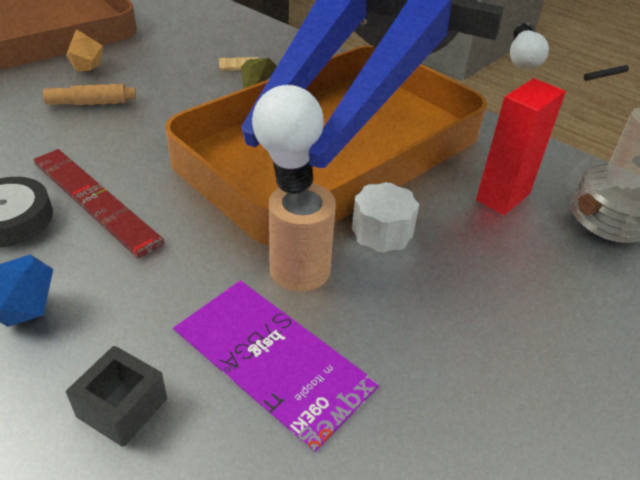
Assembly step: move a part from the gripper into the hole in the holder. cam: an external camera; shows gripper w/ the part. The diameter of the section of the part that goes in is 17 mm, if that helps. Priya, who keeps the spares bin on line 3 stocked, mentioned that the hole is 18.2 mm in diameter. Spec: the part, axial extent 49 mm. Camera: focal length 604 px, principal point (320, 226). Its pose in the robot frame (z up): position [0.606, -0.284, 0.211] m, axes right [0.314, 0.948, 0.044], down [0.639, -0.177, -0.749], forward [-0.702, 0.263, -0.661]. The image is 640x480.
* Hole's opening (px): (302, 202)
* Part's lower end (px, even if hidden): (295, 180)
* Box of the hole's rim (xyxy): [281, 189, 322, 215]
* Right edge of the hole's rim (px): (322, 202)
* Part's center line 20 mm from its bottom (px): (291, 148)
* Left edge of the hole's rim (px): (281, 201)
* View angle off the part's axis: 42°
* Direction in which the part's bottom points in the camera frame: [0.05, 0.60, 0.80]

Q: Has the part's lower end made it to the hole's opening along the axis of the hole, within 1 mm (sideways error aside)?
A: No
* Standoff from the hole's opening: 7.4 mm
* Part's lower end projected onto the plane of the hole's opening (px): (294, 193)
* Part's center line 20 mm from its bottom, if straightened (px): (295, 142)

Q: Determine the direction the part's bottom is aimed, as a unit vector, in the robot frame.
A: [-0.16, 0.15, -0.98]

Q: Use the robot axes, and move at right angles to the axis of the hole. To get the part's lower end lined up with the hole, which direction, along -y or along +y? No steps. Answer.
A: +y

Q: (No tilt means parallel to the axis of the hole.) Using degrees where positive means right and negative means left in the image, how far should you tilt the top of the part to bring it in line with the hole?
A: 5°

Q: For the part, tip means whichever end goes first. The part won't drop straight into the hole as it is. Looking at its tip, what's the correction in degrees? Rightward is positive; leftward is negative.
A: -5°

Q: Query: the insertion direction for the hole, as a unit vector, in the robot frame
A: [0.00, 0.00, -1.00]

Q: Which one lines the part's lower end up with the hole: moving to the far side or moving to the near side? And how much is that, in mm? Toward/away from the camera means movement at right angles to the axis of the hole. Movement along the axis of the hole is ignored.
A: 5.9 mm to the near side

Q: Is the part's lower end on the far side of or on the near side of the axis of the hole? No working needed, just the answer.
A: Far side

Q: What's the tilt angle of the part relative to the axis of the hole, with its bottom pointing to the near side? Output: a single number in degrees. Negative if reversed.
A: -12

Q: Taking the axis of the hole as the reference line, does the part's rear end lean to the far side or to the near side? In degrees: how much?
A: 12° to the near side
